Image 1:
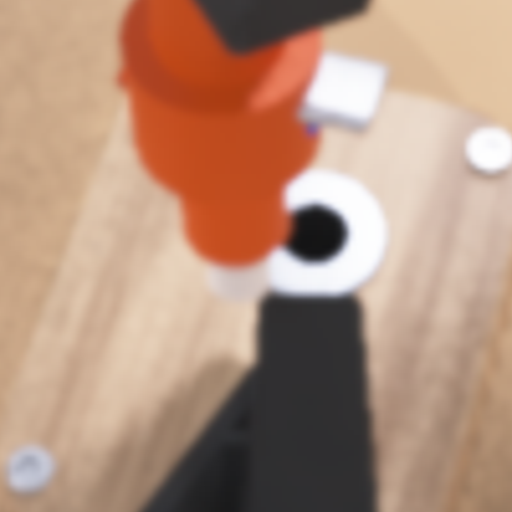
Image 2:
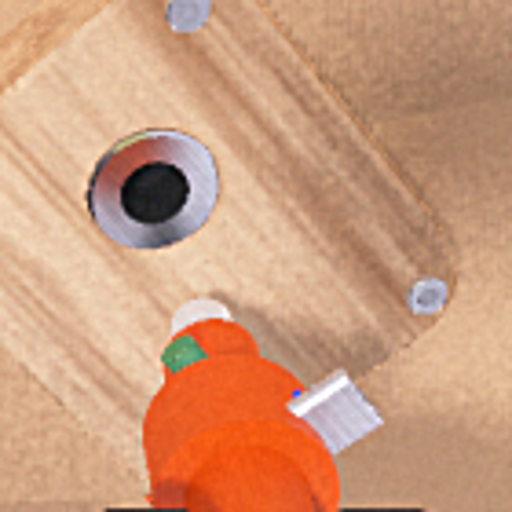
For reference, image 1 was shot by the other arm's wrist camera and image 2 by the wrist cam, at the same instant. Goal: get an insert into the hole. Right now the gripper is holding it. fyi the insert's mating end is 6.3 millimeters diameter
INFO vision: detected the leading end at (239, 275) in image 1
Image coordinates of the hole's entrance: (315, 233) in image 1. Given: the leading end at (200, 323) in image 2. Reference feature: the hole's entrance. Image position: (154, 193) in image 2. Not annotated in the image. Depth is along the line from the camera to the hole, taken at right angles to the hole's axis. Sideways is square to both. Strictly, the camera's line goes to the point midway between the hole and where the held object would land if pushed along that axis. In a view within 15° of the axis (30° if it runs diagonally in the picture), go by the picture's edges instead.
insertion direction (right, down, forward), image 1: [0.03, 0.43, 0.90]
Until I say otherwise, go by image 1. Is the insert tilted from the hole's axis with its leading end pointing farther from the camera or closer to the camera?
closer
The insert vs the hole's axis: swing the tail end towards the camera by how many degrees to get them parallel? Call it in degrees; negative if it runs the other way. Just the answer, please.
+7
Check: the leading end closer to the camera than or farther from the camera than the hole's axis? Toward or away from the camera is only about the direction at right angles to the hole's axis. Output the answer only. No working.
closer
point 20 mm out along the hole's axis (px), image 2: (190, 281)
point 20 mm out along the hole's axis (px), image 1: (309, 138)
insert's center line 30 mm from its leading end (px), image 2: (236, 461)
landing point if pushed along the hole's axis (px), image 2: (183, 279)
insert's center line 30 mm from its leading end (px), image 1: (224, 84)
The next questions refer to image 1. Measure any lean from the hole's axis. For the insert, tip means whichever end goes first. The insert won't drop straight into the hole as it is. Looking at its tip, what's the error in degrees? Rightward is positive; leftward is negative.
-2°
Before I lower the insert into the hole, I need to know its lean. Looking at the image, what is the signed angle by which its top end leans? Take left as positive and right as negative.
-2°
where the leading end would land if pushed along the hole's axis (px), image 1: (246, 317)
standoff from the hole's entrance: 10 mm
